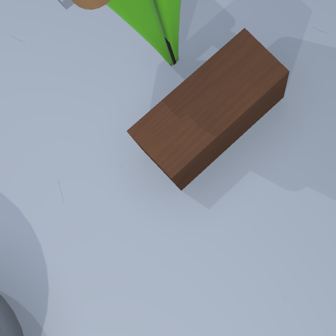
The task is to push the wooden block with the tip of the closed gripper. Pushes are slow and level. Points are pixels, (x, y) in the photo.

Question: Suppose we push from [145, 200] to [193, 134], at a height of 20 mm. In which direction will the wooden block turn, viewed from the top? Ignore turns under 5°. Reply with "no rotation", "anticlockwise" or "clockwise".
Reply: no rotation

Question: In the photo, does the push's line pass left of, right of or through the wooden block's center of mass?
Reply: Through it

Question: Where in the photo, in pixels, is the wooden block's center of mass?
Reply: [211, 112]

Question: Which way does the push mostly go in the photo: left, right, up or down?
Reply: up
